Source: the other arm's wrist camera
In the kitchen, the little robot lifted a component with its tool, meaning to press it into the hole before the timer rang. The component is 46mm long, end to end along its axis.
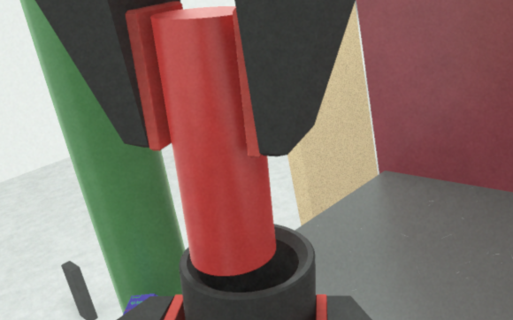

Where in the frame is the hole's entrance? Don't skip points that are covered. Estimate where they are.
[247, 254]
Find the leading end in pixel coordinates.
[233, 250]
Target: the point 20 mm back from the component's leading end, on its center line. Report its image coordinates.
[221, 156]
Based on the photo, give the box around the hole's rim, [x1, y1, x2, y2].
[196, 229, 298, 286]
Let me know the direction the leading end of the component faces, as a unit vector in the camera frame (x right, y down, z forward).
[0.06, 0.93, 0.36]
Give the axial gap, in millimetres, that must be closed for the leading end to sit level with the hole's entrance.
2.5 mm
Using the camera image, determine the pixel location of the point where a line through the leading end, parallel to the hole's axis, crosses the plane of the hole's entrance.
[234, 261]
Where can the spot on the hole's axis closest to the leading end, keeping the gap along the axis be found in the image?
[247, 244]
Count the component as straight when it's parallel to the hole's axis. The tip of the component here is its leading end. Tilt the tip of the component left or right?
Left
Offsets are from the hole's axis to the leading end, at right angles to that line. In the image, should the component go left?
No
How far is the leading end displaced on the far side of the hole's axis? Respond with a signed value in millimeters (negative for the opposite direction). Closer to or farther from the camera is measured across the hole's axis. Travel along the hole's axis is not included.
-1.7
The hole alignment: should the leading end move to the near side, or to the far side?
Far side
